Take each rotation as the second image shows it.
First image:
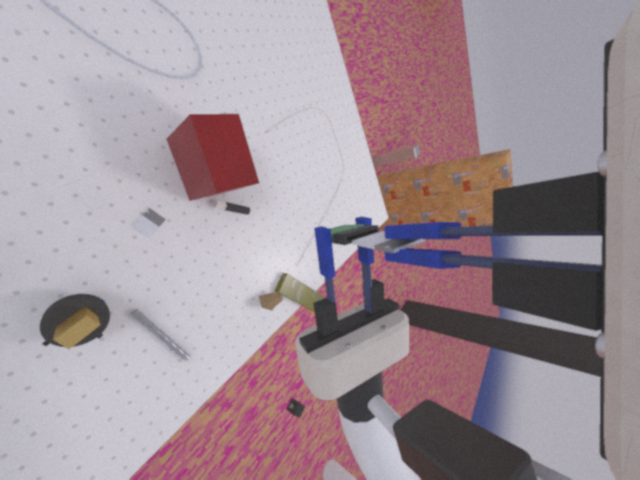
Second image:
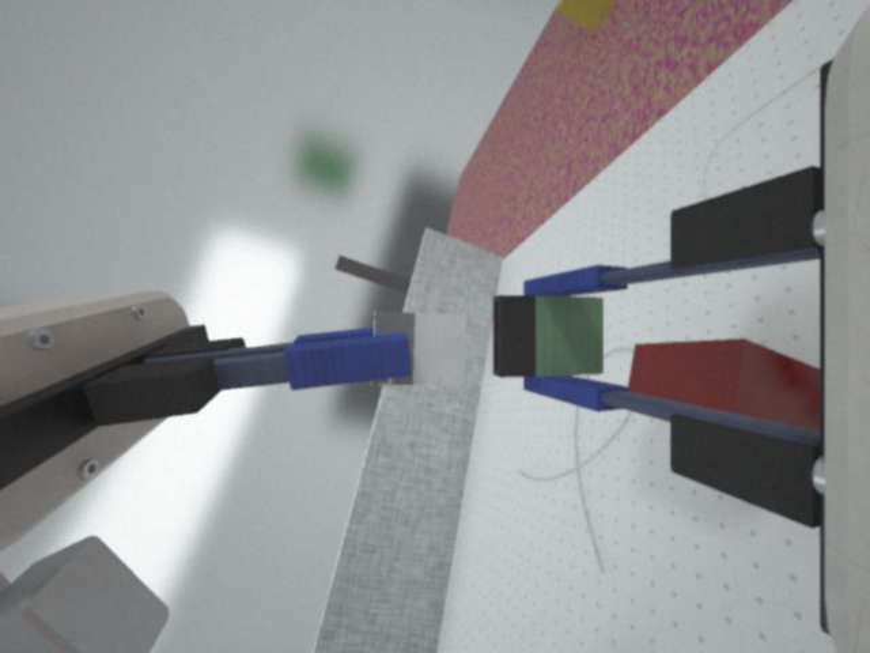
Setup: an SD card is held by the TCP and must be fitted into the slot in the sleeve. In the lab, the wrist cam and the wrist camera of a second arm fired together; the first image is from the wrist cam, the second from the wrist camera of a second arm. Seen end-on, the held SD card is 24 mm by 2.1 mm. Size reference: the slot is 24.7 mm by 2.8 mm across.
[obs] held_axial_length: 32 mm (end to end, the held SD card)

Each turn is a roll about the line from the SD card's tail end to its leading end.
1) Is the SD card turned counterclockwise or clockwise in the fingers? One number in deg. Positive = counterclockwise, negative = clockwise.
14
